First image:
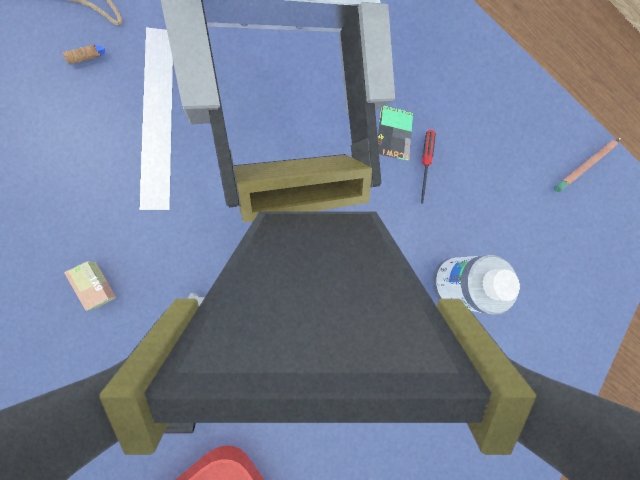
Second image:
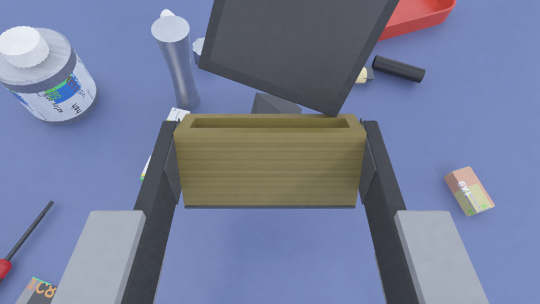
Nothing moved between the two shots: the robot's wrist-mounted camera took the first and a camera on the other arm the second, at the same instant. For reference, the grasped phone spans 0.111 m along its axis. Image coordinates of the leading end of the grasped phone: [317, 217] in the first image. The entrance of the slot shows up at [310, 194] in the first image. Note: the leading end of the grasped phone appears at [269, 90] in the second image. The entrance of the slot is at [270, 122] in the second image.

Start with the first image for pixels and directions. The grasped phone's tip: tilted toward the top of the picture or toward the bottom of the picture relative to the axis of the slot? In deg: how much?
Down, 7°

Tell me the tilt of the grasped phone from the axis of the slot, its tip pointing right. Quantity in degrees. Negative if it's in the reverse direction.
20

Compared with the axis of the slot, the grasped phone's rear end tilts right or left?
Left

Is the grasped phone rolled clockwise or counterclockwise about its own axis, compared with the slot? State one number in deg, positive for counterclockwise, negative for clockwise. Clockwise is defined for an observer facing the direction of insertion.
-2

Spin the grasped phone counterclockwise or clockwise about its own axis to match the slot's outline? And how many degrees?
Counterclockwise, 2°

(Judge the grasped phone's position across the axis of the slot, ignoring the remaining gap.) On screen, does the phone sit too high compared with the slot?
No

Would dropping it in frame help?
No

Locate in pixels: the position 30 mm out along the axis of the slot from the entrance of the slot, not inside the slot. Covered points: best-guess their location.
[330, 215]

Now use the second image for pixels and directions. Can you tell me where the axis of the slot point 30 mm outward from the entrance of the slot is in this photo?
[270, 50]

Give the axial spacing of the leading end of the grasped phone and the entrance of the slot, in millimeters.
11.3 mm

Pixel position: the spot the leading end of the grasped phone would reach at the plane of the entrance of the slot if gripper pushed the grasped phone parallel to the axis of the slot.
[269, 114]

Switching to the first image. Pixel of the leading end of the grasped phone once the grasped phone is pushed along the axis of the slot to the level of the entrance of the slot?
[311, 210]

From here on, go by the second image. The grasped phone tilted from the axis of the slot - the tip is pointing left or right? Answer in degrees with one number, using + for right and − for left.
-20

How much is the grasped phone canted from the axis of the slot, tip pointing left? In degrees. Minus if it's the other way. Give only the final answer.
20
